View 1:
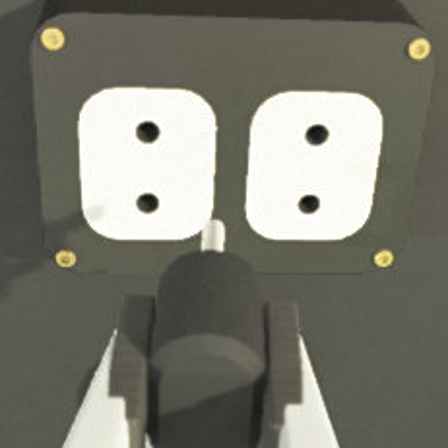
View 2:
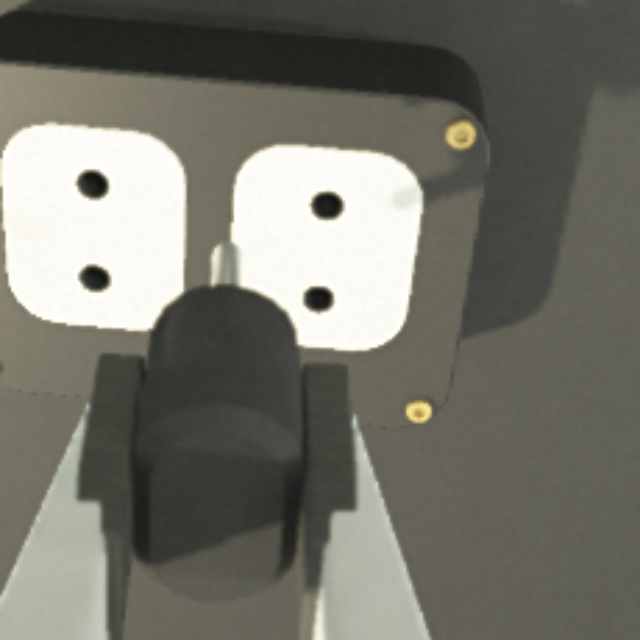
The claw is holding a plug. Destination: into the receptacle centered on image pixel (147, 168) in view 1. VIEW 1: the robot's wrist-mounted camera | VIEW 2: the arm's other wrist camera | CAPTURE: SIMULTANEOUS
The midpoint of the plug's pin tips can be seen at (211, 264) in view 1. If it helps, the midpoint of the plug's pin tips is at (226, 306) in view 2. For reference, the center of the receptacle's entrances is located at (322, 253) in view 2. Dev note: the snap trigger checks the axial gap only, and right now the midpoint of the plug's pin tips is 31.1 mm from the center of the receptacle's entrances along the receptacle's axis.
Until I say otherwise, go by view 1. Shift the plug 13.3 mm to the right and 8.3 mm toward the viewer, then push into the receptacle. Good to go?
No. That move goes the wrong way. Swing the plug's back end 5° to the right, pivoting on its tip. Shift the plug 13.3 mm to the left and 8.3 mm toward the viewer. Then guide it straight in.
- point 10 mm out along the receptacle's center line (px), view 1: (147, 188)
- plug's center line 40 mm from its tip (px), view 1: (206, 386)
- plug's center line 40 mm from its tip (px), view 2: (218, 480)
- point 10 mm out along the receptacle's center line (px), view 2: (320, 283)
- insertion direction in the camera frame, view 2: [0.08, -0.54, 0.84]
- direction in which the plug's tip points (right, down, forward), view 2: [-0.01, -0.54, 0.84]
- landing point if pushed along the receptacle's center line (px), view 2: (246, 209)
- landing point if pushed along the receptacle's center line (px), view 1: (204, 196)
